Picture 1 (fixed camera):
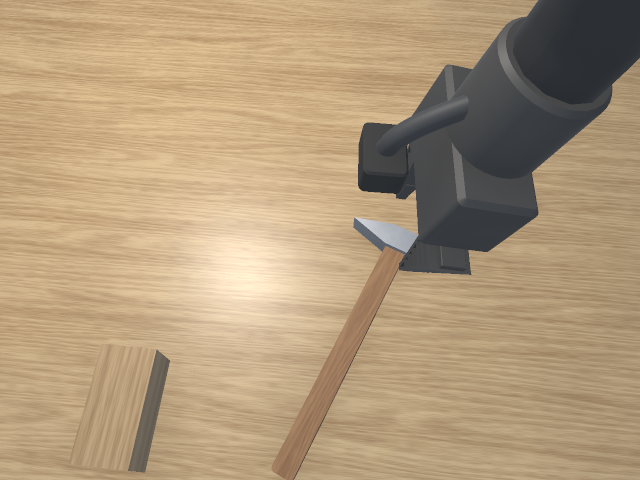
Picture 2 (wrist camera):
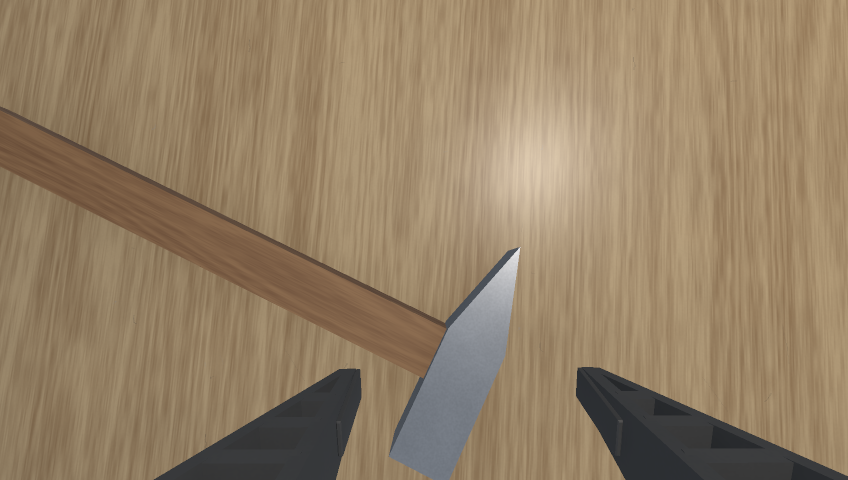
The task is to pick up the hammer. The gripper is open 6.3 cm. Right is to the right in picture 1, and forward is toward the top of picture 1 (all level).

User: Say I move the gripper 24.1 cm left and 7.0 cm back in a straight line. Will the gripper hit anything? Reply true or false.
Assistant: true
